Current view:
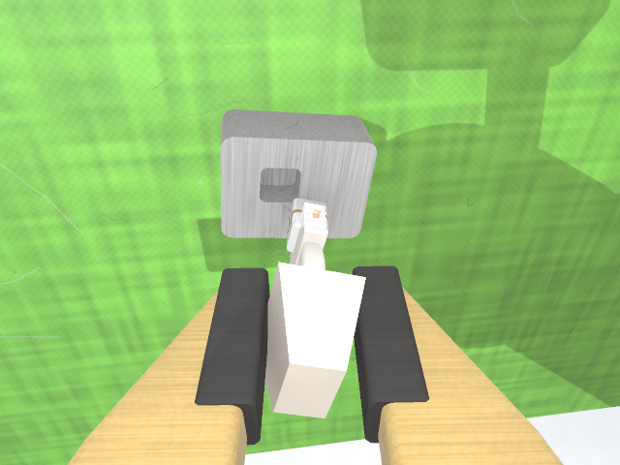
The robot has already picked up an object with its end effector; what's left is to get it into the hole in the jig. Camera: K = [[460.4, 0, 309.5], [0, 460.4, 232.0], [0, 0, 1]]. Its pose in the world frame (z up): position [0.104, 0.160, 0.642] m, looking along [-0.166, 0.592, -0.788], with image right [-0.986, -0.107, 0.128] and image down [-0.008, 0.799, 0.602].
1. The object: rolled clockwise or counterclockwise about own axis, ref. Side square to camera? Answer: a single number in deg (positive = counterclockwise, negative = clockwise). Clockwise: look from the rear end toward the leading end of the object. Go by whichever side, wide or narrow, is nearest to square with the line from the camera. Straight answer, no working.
-13.6
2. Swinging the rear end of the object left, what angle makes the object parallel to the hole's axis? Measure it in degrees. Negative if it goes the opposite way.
-6.6
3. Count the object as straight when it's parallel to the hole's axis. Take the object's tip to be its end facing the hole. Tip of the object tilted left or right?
Right
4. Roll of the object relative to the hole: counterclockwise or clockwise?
Clockwise
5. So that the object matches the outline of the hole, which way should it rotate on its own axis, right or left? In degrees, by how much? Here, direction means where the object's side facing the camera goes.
Left, 7.3°
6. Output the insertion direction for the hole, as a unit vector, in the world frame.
[0.00, 0.00, -1.00]
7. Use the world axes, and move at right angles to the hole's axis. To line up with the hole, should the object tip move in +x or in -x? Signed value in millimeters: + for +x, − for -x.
7.4
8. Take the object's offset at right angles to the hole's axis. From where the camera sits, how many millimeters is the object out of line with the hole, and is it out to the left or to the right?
5.5 mm, to the right
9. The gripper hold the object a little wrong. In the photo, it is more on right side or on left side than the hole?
Right side
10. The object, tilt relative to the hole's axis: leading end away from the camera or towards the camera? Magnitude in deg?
Away, 1.8°
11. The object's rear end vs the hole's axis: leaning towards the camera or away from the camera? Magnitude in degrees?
Towards, 1.8°
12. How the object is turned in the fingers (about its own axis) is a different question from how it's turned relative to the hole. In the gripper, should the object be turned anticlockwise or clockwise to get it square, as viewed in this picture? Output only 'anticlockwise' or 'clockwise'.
anticlockwise
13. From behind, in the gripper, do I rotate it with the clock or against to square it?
against
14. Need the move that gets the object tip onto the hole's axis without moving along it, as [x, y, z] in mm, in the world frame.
[7.4, -7.2, 0.0]
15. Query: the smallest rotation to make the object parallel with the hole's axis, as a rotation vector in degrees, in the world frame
[0, -7, 0]
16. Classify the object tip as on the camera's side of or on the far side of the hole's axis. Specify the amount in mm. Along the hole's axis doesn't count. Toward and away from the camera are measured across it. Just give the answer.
Far side, 8.7 mm
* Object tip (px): (307, 213)
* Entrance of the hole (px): (280, 185)
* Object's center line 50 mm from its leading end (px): (308, 375)
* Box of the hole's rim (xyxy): [259, 167, 301, 202]
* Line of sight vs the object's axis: 34.1°
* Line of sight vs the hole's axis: 31.6°
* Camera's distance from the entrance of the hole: 11.6 cm
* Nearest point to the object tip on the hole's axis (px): (280, 189)
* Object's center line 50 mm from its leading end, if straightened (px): (342, 376)
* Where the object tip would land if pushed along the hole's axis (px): (306, 209)
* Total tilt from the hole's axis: 6.9°
